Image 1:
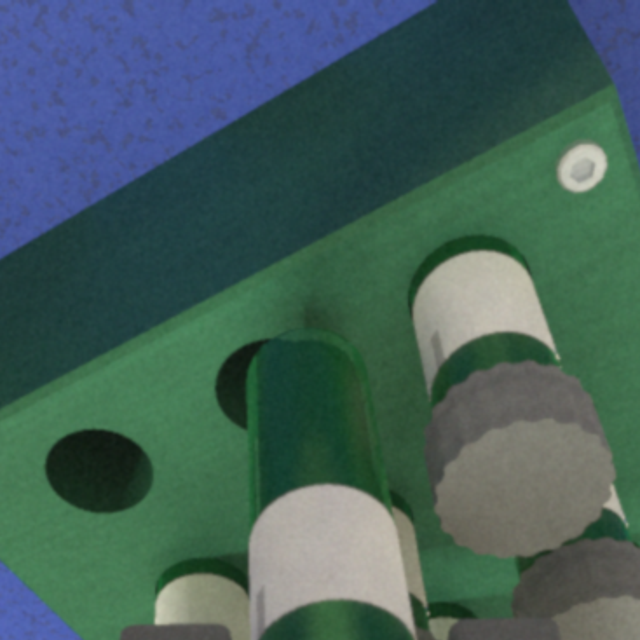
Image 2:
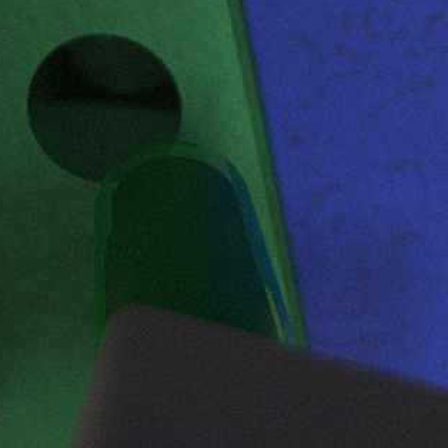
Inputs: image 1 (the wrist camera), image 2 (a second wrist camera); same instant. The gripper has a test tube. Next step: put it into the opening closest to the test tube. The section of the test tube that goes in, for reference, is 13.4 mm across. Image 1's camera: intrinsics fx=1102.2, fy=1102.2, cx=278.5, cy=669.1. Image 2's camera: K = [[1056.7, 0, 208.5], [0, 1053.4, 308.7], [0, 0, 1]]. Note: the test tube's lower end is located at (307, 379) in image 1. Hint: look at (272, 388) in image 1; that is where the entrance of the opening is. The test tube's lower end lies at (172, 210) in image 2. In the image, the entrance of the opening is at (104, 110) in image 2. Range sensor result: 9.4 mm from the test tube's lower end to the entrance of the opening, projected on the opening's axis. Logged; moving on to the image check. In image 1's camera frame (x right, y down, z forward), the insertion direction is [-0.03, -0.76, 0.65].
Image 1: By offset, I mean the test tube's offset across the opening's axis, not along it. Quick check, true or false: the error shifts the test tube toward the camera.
True
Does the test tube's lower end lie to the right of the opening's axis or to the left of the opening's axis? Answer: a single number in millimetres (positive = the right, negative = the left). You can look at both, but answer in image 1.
4.1
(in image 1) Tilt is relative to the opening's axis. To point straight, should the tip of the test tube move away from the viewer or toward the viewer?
toward
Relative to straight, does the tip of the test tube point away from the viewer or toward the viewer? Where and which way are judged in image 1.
away
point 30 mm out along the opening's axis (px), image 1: (281, 559)
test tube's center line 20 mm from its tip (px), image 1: (317, 481)
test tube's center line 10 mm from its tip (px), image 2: (181, 266)
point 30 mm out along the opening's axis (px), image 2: (65, 258)
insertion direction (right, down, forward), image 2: [0.00, -0.49, 0.87]
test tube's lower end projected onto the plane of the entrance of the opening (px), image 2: (175, 169)
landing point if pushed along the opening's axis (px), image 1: (303, 332)
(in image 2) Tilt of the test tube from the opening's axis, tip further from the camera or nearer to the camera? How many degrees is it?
0°
